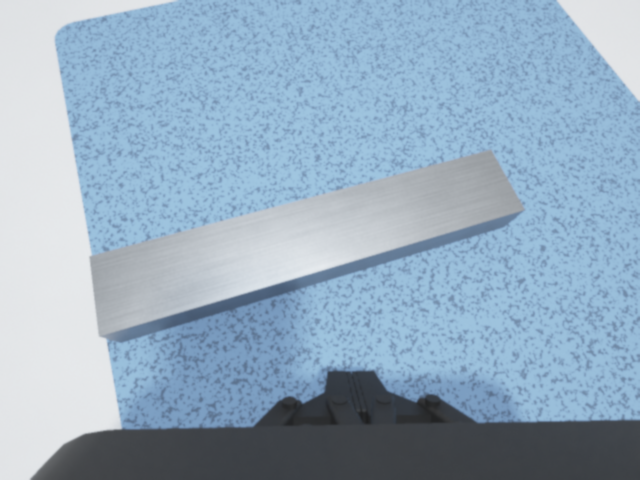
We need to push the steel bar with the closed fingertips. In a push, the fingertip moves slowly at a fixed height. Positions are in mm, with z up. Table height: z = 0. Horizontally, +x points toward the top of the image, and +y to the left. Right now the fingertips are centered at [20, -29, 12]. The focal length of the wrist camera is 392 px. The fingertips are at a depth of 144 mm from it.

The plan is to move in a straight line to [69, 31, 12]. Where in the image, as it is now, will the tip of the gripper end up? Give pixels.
[201, 254]

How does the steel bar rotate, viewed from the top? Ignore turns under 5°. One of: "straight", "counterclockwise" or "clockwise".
clockwise

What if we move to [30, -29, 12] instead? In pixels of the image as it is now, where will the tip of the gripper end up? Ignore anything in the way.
[349, 353]

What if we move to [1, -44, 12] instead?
[394, 438]

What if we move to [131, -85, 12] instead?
[462, 134]
